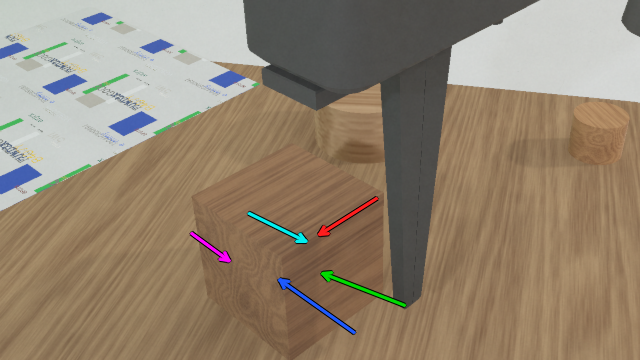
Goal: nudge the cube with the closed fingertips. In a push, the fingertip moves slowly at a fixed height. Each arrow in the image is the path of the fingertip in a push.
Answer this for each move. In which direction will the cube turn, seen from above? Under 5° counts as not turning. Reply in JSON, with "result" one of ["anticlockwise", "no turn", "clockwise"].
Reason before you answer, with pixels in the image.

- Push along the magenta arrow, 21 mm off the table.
Center of mass: (291, 247)
Path: (191, 233) to (228, 260)
Looking along the push, its line passes 20 mm right of the center of mass.
Pushing on the right turns it counterclockwise.
Answer: {"result": "anticlockwise"}
